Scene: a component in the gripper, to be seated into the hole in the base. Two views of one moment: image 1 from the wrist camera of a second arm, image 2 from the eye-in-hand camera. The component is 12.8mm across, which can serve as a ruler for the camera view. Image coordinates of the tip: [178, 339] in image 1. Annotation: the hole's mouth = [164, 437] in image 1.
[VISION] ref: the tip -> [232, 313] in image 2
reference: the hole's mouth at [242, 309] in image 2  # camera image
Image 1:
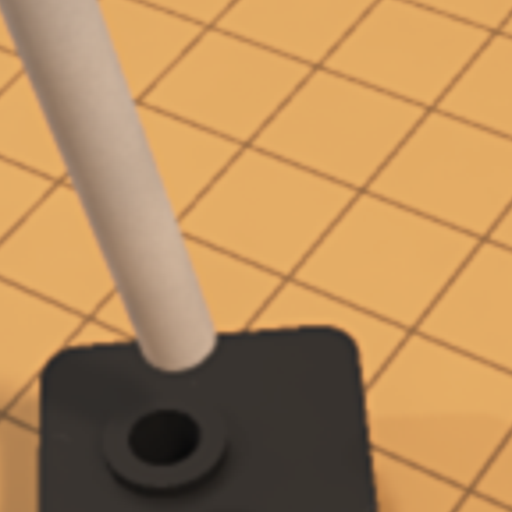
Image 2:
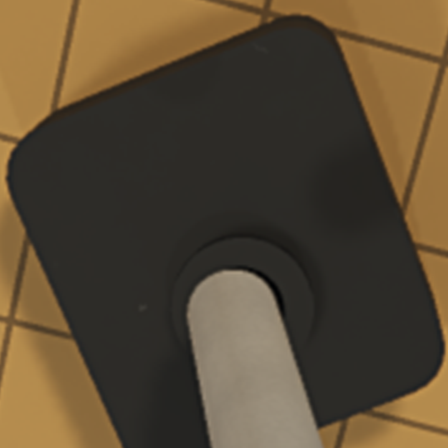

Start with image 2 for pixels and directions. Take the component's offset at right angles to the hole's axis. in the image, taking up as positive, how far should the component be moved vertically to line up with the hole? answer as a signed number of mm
-6 mm

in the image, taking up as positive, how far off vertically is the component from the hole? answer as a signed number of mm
+6 mm

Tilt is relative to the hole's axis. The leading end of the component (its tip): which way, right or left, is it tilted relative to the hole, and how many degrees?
Left, 7°

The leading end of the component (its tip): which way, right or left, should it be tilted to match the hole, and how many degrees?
Right, 7°

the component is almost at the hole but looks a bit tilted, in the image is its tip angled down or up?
its tip is angled up.

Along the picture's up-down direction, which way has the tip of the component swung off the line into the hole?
Upward
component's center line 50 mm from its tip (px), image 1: [101, 140]
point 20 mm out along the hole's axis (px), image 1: [152, 365]
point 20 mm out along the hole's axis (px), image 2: [237, 338]
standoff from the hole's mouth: 28 mm
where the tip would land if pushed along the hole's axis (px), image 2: [240, 274]
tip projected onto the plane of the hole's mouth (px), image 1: [193, 442]

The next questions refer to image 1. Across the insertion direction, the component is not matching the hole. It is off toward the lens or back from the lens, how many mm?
Toward the lens, 2 mm.
